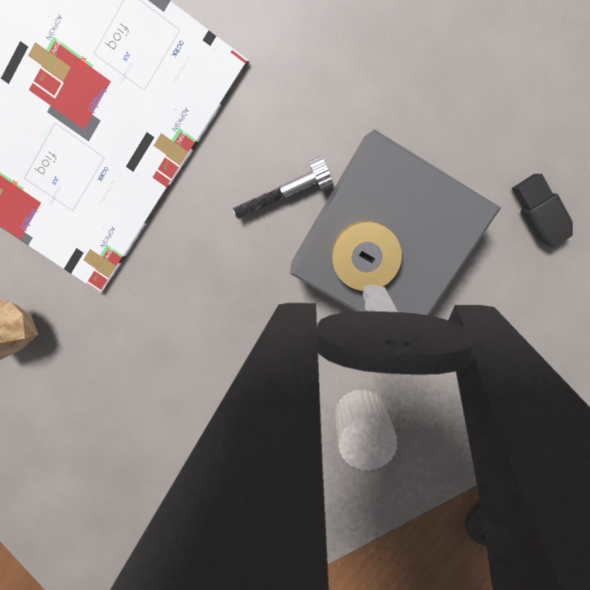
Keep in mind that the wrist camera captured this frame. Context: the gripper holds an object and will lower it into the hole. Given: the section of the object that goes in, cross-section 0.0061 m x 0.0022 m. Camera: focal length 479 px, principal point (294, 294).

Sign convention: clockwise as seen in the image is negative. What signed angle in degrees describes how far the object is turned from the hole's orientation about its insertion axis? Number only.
29

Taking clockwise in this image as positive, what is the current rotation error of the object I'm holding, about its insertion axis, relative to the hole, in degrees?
-29°

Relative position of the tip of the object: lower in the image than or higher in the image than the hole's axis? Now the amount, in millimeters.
higher, 1.1 mm

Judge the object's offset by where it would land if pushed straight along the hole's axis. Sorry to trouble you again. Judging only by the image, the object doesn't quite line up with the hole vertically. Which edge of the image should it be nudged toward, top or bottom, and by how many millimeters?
Bottom, 1.1 mm
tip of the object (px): (371, 289)
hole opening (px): (366, 257)
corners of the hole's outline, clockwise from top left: (361, 250), (375, 258), (372, 263), (358, 255)
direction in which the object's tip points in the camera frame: [0.08, -0.21, 0.98]

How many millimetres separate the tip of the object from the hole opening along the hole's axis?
Can't tell exactly from nearly end-on: about 58 to 78 mm. A side view would settle it.
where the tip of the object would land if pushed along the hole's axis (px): (350, 254)
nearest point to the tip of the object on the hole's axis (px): (395, 293)
